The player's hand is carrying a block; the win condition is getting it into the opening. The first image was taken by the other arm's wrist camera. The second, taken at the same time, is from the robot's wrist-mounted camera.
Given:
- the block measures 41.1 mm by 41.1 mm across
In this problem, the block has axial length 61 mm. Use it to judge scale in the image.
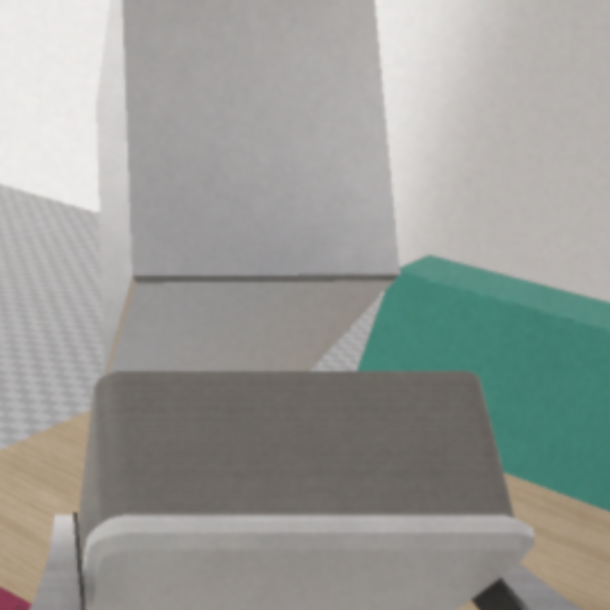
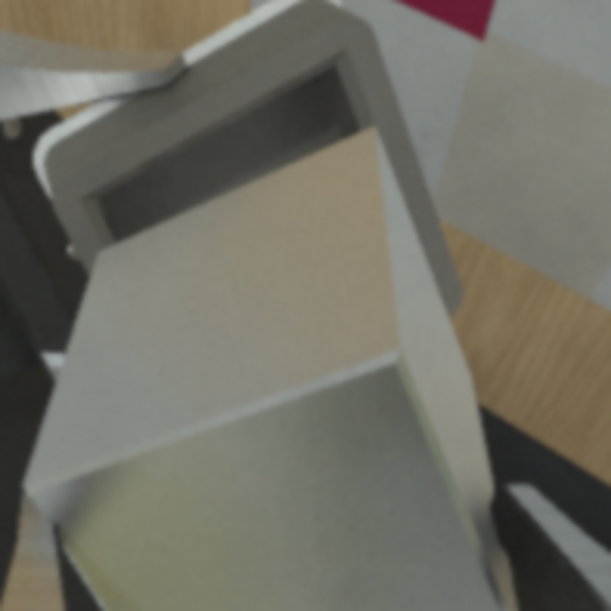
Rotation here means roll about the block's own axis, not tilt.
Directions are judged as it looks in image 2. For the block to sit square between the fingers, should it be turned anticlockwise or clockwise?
Clockwise
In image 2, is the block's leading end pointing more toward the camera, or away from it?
Away
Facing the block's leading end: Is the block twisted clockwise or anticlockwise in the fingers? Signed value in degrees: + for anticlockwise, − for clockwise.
-31.0
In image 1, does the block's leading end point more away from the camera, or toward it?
Toward
